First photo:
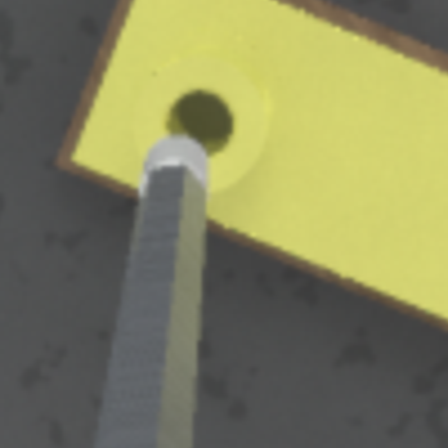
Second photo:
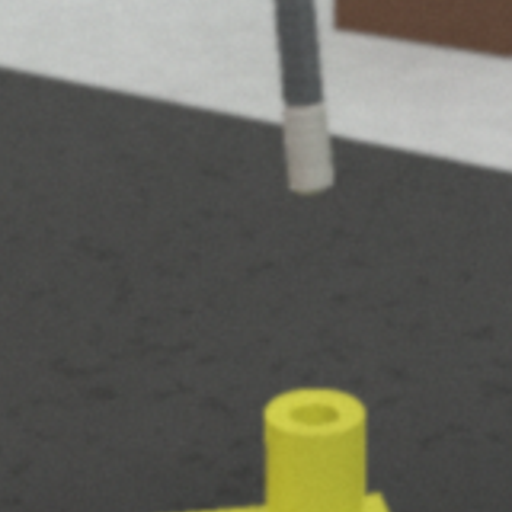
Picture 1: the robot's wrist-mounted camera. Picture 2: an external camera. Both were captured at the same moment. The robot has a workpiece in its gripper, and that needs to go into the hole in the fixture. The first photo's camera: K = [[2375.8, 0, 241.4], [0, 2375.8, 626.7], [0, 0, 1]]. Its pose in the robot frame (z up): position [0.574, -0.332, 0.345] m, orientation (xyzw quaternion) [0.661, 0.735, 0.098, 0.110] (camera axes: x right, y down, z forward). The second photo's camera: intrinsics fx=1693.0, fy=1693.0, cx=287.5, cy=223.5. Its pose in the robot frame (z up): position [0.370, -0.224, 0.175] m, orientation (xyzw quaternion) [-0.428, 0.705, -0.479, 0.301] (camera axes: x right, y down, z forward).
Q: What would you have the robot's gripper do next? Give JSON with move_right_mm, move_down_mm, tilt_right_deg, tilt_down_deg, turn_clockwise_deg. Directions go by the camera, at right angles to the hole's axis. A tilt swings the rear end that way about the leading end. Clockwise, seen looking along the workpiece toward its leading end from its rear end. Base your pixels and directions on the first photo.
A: {"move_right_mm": 0.5, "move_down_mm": -1.0, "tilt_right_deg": -2, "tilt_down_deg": -6, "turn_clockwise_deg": 0}
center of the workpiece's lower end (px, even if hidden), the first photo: (176, 166)
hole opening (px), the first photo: (199, 124)
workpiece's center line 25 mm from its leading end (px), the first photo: (170, 218)
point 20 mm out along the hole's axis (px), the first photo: (191, 139)
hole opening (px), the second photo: (314, 412)
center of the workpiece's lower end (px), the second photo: (312, 189)
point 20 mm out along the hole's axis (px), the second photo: (313, 306)
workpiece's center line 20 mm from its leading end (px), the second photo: (300, 70)
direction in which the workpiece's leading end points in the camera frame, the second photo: [0.10, 0.95, 0.29]
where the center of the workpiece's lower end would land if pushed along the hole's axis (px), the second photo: (314, 409)
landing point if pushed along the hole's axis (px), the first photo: (195, 132)
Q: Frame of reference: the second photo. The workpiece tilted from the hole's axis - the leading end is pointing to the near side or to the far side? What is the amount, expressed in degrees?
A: 4 degrees to the near side
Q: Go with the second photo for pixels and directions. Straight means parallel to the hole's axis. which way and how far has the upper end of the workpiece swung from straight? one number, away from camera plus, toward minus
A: +4°
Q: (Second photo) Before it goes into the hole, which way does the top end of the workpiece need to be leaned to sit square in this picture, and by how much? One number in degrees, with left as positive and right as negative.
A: -5°
